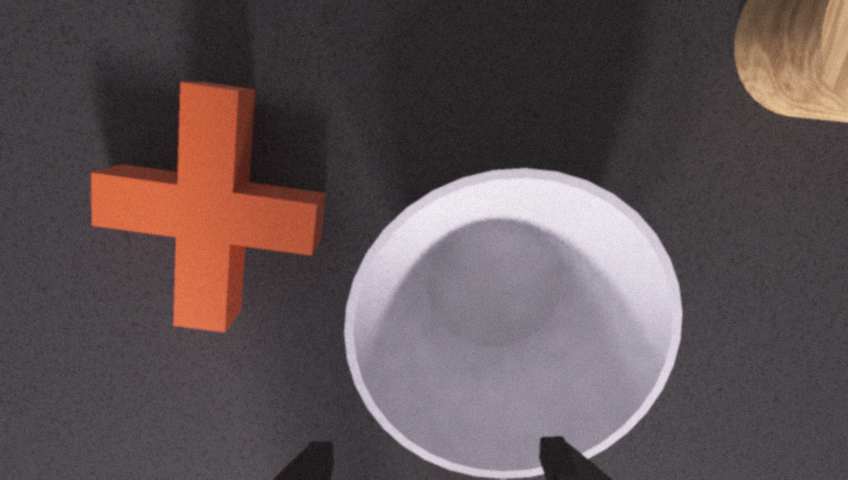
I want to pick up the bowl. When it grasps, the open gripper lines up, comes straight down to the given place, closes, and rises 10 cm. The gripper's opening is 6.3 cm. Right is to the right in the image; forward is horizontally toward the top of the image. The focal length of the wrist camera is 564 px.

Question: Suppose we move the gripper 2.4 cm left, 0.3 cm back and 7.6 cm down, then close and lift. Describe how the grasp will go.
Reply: It swings in the fingers, since they grip too far from its center of mass.

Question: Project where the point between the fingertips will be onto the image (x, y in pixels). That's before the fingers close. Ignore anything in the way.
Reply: (374, 347)

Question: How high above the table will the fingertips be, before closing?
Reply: 3.5 cm
